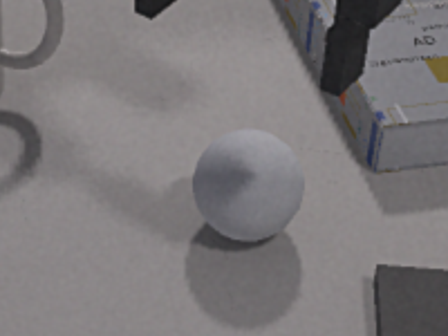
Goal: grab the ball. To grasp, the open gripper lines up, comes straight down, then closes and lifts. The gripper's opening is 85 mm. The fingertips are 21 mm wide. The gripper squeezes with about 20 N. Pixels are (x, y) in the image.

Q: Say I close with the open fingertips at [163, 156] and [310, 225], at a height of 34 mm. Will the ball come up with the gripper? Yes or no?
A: Yes
